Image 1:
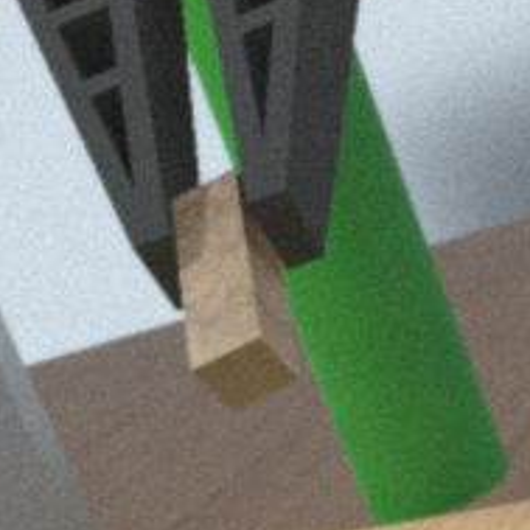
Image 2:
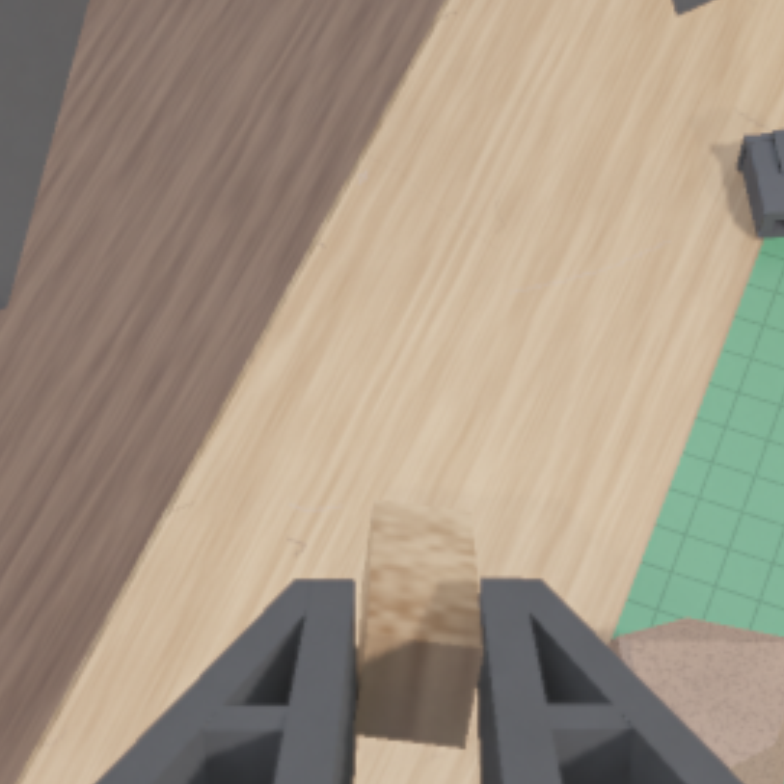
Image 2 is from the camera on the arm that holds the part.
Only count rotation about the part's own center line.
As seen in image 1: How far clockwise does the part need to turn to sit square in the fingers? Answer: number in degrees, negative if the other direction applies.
8
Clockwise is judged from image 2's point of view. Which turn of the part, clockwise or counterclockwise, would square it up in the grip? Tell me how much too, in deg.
counterclockwise, 8°
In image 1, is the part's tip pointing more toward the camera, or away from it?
toward
